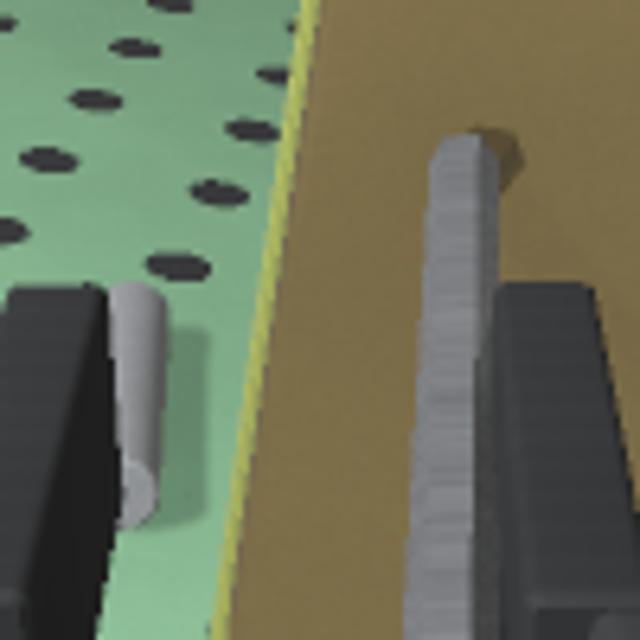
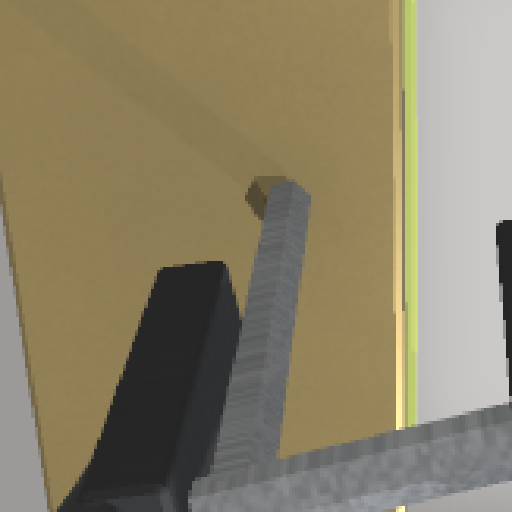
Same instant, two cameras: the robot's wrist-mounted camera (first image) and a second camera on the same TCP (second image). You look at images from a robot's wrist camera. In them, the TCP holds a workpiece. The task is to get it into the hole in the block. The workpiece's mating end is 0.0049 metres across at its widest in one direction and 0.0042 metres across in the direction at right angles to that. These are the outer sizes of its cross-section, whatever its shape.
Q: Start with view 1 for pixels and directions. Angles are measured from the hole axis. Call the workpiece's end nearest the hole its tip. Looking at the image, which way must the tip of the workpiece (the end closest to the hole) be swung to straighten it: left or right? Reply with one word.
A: left

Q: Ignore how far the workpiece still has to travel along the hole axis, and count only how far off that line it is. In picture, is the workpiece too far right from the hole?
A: No

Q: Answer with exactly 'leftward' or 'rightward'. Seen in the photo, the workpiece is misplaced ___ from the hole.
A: leftward

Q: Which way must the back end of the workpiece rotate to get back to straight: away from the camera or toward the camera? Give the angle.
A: Toward the camera, 4°

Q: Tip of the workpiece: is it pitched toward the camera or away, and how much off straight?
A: Toward, 4°

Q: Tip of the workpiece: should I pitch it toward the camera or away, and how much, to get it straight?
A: Away, 4°

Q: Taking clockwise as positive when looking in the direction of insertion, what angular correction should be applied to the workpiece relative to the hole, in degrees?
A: 15°

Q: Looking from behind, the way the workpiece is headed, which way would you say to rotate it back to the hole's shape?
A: Clockwise.

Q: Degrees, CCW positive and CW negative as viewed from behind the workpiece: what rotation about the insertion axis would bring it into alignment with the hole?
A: -15°
